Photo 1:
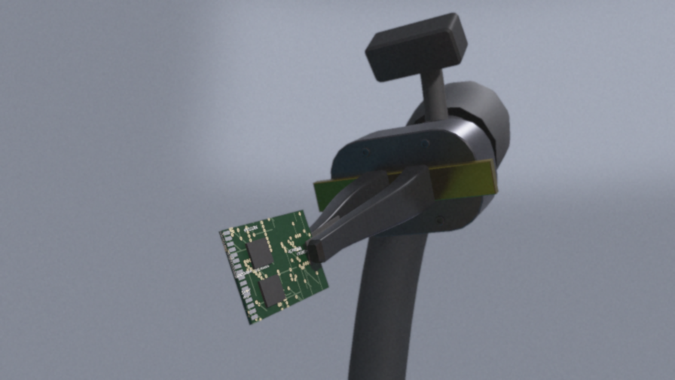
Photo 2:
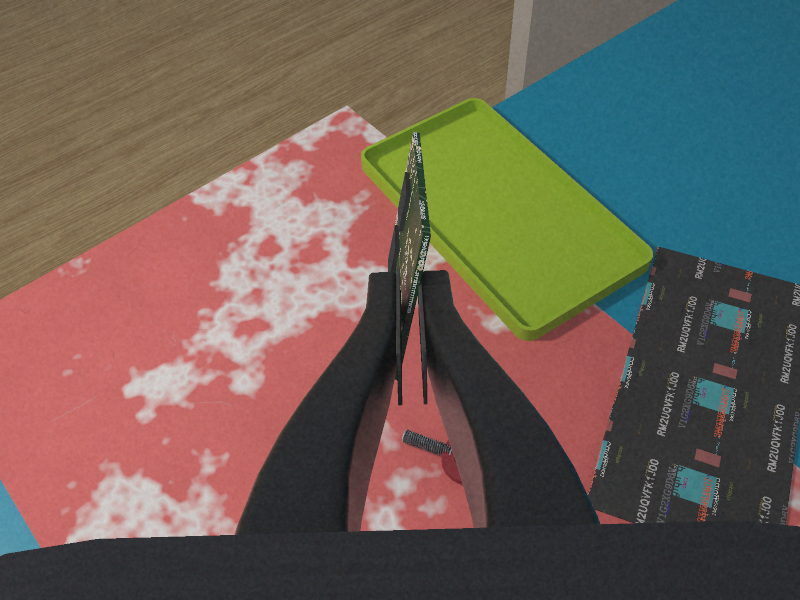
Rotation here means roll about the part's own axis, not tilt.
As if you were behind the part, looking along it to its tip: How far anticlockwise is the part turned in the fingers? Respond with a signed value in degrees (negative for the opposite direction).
-12.2

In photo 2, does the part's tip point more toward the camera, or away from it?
Away

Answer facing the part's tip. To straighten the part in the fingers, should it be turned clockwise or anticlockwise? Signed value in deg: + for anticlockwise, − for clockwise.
-12.2

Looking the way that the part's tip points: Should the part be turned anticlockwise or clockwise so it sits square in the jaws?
Anticlockwise

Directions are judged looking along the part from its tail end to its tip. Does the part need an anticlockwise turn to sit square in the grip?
Yes
